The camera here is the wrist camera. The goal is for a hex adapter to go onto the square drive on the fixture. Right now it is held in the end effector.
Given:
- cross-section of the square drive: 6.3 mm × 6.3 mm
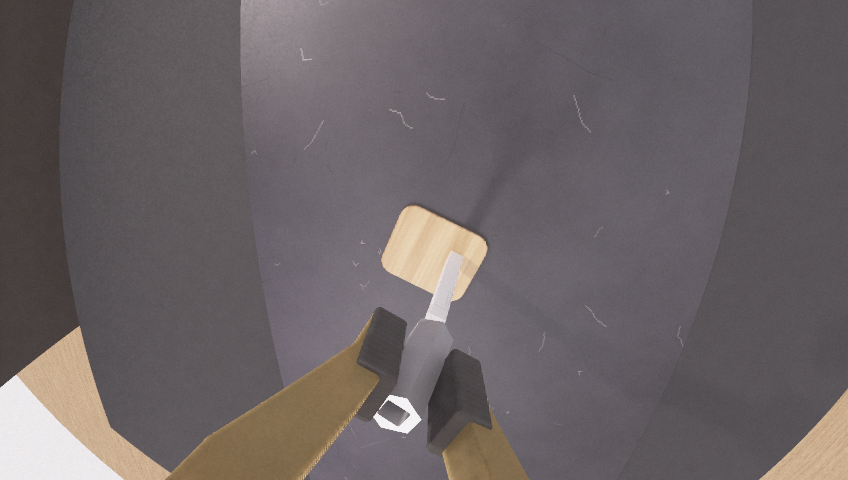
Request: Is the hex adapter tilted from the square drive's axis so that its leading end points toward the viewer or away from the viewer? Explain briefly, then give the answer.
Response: If it were straight, the hex adapter would be seen about 37° from end-on
It's seen about 36° from end-on
Its back end leans 37 - 36 = 1° toward the viewer, so its leading end points away from the viewer
Answer: away
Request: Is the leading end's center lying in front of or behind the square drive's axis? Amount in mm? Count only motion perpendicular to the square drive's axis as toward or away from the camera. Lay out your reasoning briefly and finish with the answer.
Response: Leading end at [431, 335], square drive at [433, 325]
Gap along the axis ≈ 7.4 mm
Pushed straight on, it lands at [435, 323]
Its miss has a component of 2.5 px toward the viewer
Scale that way ≈ 2.39 px/mm
Offset = 2.5 / 2.39 = 1.0 mm
Answer: in front, 1.0 mm
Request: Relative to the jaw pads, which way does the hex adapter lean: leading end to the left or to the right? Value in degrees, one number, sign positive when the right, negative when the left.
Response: 9
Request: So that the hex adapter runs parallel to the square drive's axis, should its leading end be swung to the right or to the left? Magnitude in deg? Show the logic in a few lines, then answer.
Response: Leading end at [431, 335]
30 mm back along its center line: [402, 395]
If it were straight, that would be at [410, 400]
The difference has a component of 9.4 px to the left
At about 3.82 px/mm, that's 9.4 / 3.82 = 2.5 mm
Its back end leans asin(2.5 / 30) = 5° that way, so its leading end points to the right
Answer: left, 5°
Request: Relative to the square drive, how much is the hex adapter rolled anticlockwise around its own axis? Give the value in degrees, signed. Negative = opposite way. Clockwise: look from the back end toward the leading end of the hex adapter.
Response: -7
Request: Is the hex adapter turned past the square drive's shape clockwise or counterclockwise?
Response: clockwise
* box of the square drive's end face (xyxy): [423, 316, 443, 333]
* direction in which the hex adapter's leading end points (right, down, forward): [0.27, -0.32, 0.91]
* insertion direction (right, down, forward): [0.20, -0.38, 0.90]
